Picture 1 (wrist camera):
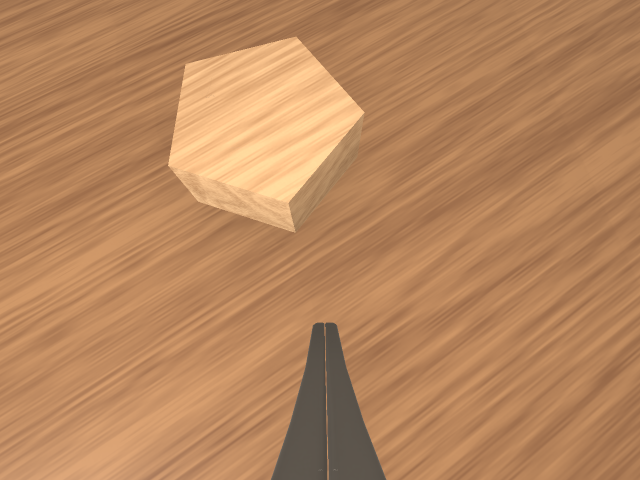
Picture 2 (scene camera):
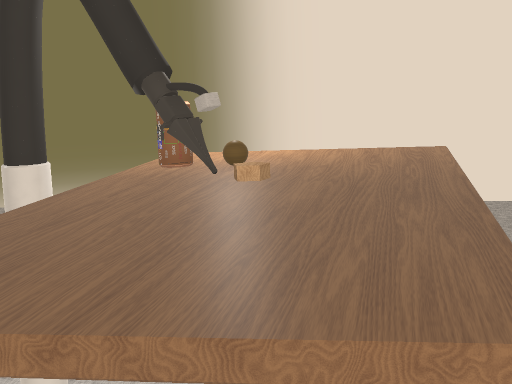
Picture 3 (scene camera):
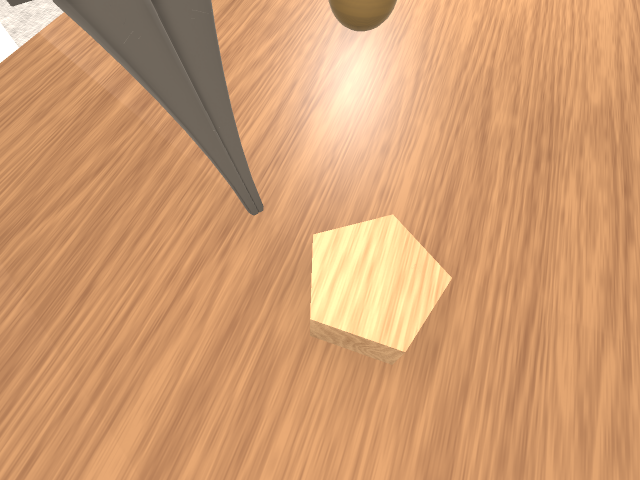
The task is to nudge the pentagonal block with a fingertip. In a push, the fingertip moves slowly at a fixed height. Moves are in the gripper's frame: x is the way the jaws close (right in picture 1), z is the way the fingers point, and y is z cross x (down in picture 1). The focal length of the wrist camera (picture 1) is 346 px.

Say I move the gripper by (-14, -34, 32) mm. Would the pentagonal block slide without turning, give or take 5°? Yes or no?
Yes
